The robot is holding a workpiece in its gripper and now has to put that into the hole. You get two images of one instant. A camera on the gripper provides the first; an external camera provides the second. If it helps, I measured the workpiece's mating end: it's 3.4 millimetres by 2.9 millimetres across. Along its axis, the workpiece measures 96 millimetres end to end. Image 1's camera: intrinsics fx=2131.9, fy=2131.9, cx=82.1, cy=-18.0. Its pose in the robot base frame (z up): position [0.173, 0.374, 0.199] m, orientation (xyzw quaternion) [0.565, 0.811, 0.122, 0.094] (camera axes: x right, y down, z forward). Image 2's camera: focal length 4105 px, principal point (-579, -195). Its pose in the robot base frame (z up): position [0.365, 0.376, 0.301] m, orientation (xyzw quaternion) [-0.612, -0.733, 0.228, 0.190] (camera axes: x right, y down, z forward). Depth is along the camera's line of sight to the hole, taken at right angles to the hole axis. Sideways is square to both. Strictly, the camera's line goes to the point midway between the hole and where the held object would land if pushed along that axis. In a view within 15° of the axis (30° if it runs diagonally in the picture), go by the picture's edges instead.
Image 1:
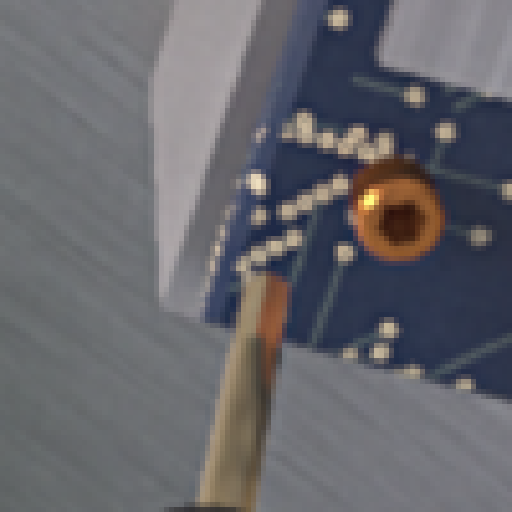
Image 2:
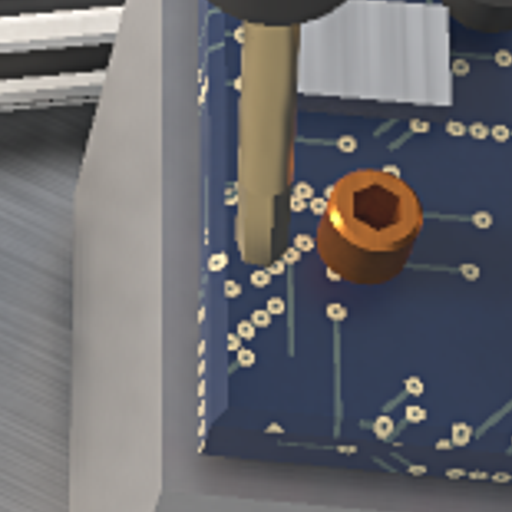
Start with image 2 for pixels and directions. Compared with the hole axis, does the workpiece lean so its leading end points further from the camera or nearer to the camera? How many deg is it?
further, 4.1°

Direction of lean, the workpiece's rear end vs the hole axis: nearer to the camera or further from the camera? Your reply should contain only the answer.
nearer

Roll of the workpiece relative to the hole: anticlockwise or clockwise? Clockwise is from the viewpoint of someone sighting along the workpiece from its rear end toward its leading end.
anticlockwise

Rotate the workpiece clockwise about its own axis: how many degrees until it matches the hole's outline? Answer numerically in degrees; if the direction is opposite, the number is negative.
15.9

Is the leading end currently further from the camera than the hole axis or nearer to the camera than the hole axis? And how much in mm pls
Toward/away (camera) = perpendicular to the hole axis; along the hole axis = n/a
nearer, 8.3 mm

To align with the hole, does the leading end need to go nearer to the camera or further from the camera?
further

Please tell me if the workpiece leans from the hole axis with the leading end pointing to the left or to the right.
right

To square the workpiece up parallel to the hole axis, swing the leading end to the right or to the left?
left
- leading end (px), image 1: (267, 292)
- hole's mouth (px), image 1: (401, 223)
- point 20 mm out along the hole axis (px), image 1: (443, 357)
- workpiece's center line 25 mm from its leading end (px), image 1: (232, 476)
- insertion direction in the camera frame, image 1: [0.01, -0.30, 0.95]
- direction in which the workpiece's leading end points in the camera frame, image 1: [0.16, -0.29, 0.94]
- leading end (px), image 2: (262, 246)
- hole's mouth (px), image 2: (377, 207)
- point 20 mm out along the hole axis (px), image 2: (438, 50)
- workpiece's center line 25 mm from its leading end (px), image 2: (270, 53)
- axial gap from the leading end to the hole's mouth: 4.0 mm
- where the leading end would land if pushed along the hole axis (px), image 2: (252, 275)
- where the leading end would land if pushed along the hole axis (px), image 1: (263, 268)

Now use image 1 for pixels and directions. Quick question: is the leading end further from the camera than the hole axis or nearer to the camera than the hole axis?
further
